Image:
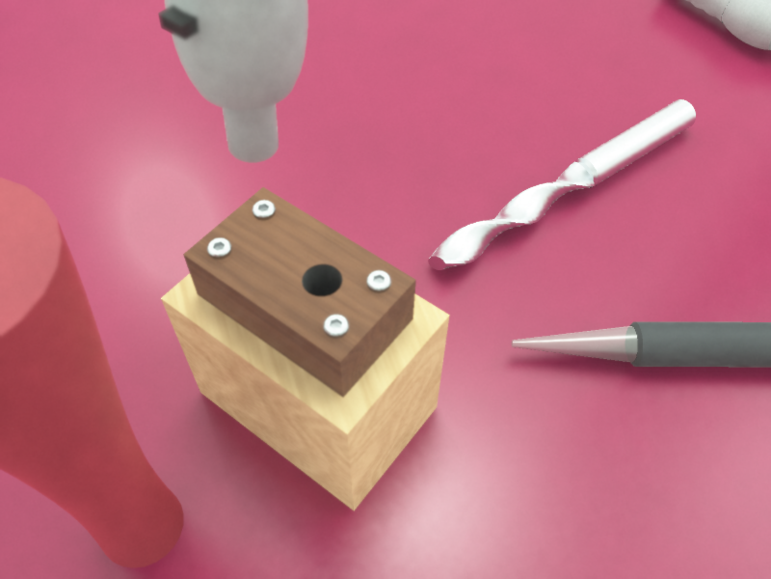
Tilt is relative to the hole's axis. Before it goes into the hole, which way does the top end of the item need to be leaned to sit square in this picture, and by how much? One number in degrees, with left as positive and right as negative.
3.2°

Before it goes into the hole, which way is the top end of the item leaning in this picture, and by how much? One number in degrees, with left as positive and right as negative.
-3.2°

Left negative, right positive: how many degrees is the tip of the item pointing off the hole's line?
-3.2°

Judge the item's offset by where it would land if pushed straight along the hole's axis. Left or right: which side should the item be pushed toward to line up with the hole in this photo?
right

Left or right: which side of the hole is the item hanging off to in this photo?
left

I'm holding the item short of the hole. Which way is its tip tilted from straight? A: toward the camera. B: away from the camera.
A
